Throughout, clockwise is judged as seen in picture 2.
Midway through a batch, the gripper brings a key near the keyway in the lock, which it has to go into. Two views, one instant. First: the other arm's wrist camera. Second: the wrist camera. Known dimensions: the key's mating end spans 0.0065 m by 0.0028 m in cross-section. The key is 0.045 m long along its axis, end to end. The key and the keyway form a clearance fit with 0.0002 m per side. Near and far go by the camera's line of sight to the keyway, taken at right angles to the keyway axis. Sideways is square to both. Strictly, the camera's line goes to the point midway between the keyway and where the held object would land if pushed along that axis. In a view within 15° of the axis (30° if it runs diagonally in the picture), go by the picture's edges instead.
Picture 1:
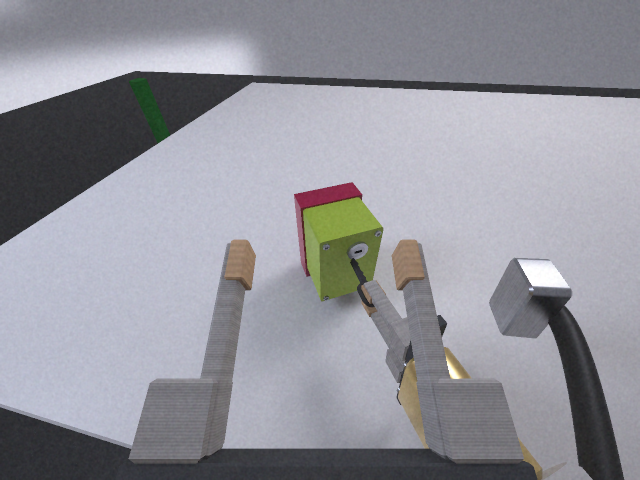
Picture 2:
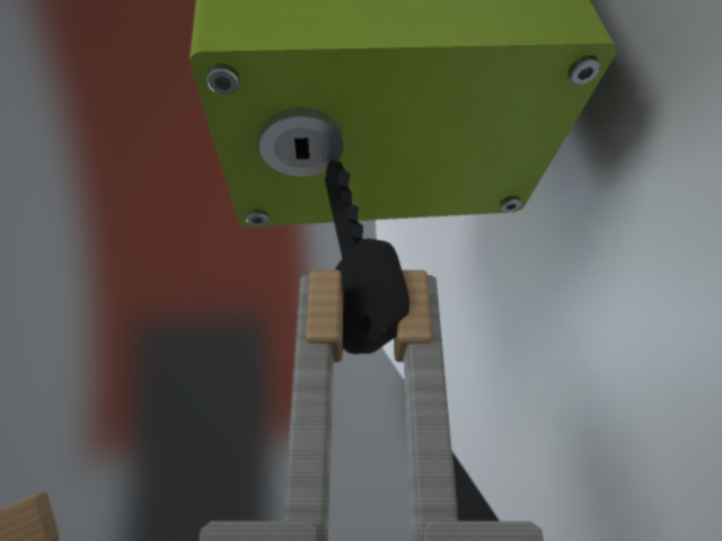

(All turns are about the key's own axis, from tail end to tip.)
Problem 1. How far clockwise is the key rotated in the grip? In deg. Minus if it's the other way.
31
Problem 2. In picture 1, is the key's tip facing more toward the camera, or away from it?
Away
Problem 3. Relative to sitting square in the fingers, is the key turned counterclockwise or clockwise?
Clockwise
